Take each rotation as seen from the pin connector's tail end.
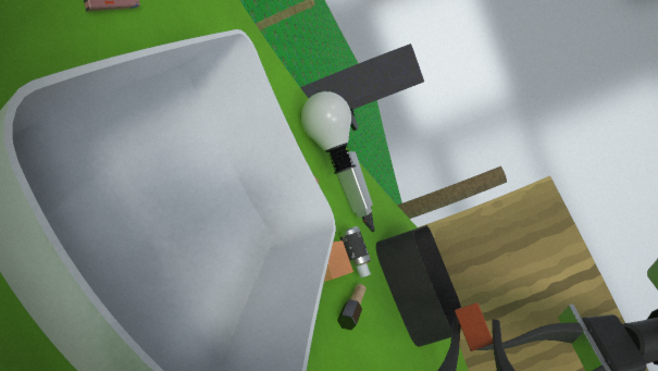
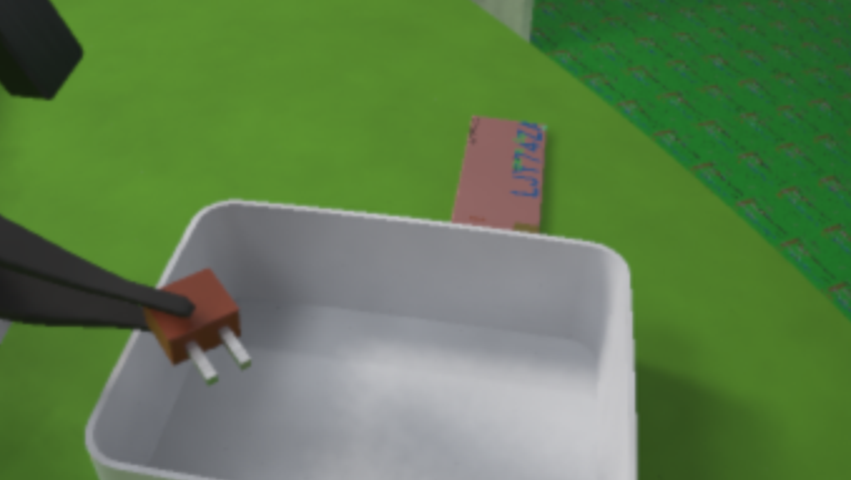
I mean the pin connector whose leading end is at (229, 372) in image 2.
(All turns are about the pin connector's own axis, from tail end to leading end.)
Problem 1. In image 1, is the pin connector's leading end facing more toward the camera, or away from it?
away
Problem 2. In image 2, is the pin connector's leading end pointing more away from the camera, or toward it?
toward
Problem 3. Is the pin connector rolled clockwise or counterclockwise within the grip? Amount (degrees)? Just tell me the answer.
20.6 degrees counterclockwise
